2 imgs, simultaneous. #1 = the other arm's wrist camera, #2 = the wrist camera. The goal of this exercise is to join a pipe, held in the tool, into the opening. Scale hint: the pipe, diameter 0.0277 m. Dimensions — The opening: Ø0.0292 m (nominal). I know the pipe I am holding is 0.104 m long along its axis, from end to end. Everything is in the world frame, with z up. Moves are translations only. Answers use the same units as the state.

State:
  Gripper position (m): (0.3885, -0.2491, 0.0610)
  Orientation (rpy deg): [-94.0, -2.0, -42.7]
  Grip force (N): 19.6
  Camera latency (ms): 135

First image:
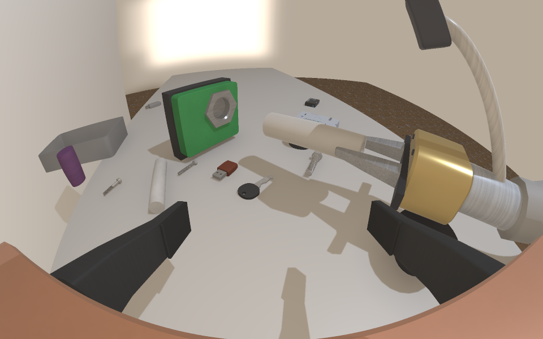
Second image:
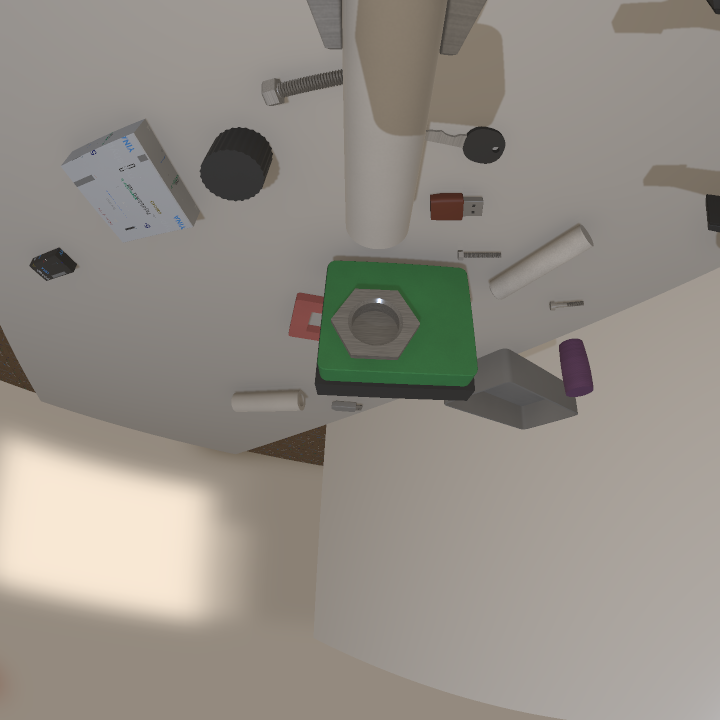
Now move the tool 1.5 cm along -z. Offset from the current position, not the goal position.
(0.0000, 0.0000, -0.0150)
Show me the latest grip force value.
19.6 N
